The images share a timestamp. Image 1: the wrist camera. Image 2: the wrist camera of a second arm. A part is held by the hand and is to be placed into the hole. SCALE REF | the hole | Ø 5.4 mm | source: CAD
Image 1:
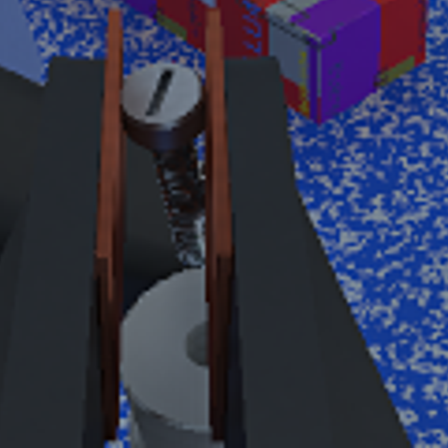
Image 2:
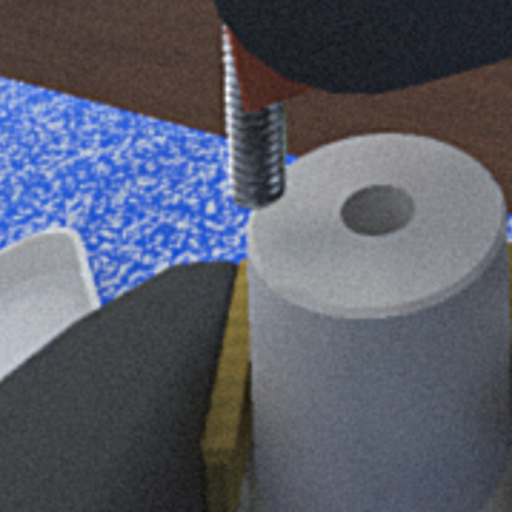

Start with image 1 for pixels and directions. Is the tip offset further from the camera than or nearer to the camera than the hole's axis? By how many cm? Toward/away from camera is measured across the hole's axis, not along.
Further, 0.85 cm
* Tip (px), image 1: x=199, y=253
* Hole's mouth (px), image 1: x=213, y=343
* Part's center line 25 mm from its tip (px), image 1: x=160, y=93
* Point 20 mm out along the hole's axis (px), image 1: x=184, y=228
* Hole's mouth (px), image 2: x=377, y=209
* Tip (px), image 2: x=258, y=191
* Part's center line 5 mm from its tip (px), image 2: x=256, y=122
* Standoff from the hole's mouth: 0.34 cm
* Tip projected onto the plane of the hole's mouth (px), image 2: x=260, y=239
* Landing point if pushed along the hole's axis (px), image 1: x=203, y=271
